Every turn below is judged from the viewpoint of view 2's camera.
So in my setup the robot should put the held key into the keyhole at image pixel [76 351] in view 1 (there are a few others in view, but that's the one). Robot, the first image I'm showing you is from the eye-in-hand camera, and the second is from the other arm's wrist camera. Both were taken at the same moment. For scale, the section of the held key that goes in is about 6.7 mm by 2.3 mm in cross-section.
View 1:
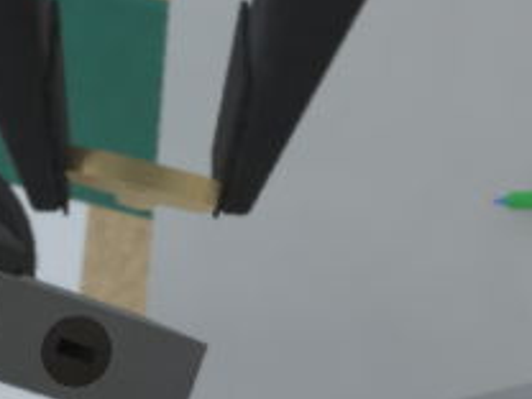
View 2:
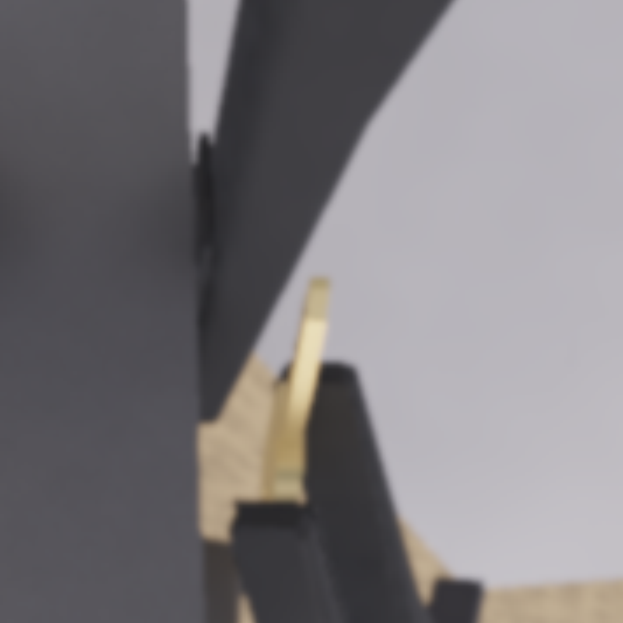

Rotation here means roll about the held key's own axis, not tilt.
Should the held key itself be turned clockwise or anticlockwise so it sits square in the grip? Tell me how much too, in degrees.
clockwise, 13°
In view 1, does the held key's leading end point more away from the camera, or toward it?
away
